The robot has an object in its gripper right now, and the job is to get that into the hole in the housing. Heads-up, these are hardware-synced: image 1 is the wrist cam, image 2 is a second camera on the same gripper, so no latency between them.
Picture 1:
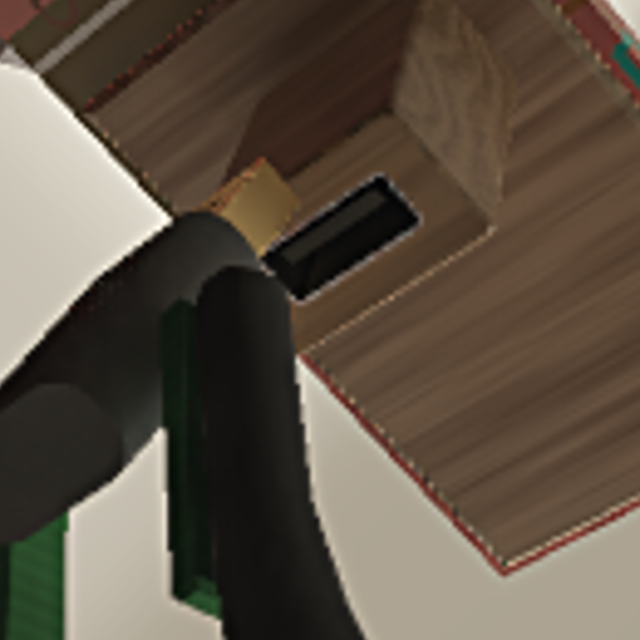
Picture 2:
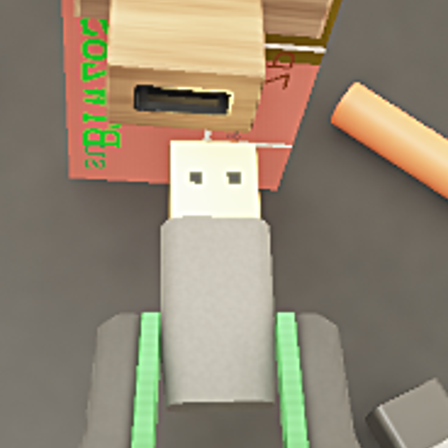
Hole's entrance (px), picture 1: (338, 240)
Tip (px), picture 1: (226, 220)
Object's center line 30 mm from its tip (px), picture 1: (73, 410)
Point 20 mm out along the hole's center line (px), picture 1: (293, 382)
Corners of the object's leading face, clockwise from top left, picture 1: (154, 238), (264, 155), (302, 201), (191, 282)
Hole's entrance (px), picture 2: (183, 100)
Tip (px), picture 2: (212, 148)
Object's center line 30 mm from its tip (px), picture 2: (218, 355)
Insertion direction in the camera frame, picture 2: [-0.02, -0.88, 0.48]
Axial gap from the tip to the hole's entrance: 2.4 mm
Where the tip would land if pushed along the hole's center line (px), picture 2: (211, 134)
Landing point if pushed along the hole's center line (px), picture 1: (233, 205)

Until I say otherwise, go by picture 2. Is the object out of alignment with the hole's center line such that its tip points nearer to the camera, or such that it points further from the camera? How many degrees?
Nearer, 8°

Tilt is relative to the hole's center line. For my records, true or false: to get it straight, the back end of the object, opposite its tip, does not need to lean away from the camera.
True

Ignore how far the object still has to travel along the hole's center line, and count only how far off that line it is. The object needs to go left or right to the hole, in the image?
Left

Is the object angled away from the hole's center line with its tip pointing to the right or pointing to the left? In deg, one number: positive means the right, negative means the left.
-1

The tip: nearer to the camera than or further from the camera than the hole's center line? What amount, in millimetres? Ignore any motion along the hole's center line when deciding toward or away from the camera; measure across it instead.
Further, 7.6 mm

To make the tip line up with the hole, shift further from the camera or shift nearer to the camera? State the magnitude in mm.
Nearer, 7.6 mm
